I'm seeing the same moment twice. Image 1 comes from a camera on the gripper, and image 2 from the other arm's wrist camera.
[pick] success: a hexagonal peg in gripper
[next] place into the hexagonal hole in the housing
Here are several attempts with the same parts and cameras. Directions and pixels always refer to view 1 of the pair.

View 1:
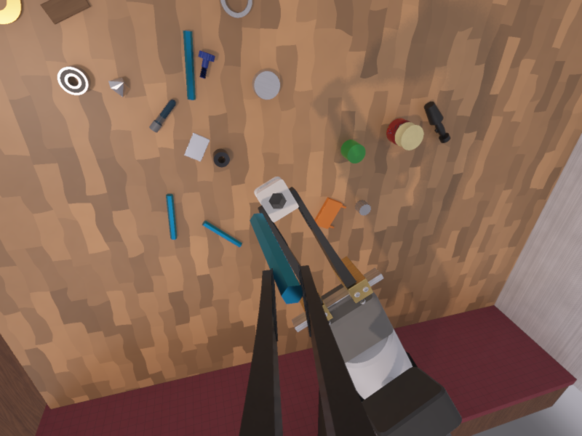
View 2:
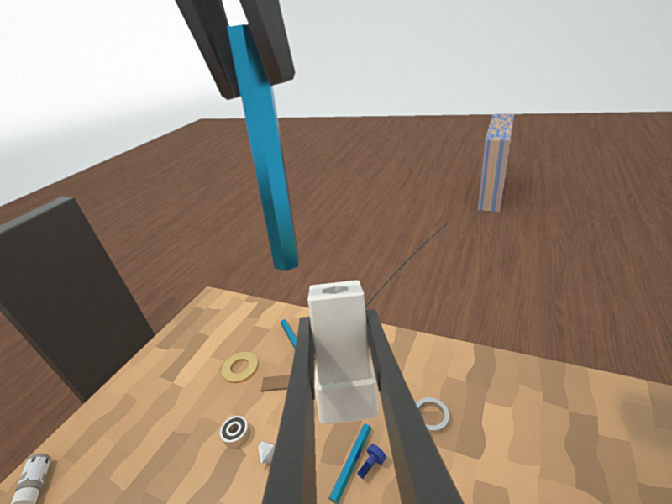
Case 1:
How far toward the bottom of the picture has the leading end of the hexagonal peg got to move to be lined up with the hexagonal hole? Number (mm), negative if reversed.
-10.8
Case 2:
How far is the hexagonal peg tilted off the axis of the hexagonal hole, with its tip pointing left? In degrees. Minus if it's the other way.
10.2
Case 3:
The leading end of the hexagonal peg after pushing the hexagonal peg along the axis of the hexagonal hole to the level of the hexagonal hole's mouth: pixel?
(257, 217)
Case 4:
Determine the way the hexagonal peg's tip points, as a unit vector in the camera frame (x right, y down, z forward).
[-0.29, -0.42, 0.86]

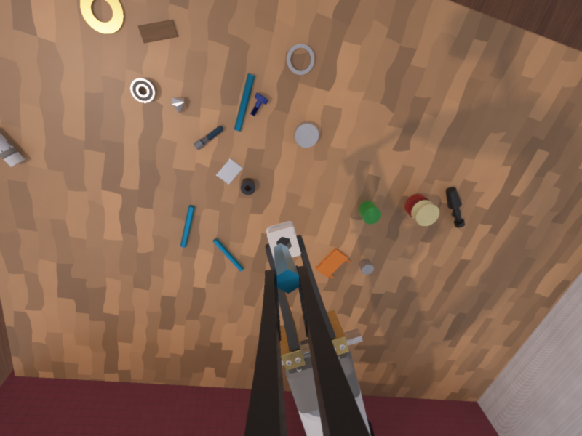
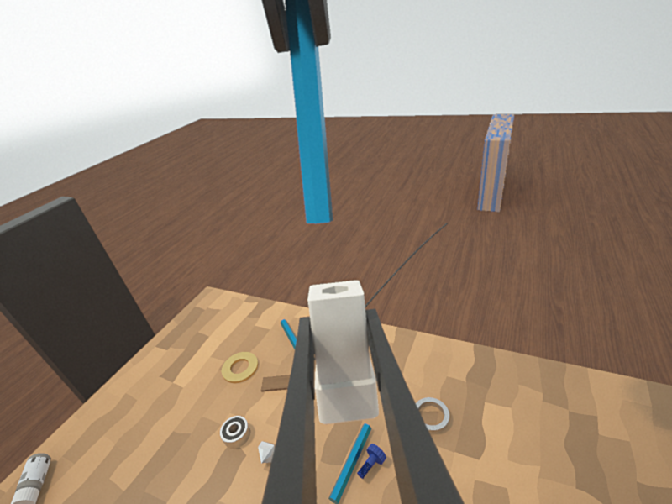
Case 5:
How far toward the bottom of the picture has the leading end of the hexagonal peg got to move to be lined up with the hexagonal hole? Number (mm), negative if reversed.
-0.8
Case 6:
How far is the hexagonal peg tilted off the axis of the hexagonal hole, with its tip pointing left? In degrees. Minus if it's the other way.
1.6
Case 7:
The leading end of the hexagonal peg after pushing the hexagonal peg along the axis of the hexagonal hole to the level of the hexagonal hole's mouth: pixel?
(280, 245)
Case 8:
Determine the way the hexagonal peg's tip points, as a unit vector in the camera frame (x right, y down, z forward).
[-0.08, -0.08, 0.99]
